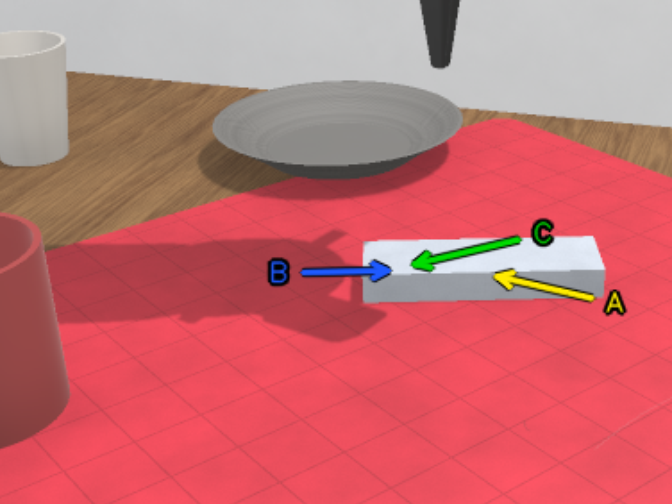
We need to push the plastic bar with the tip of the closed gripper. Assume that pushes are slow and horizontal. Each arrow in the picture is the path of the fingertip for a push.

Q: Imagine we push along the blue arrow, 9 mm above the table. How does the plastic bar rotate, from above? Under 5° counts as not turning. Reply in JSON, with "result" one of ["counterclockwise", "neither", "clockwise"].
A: {"result": "neither"}

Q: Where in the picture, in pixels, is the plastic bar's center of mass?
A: (481, 268)

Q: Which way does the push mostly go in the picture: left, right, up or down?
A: right

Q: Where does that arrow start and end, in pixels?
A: From (303, 272) to (387, 270)
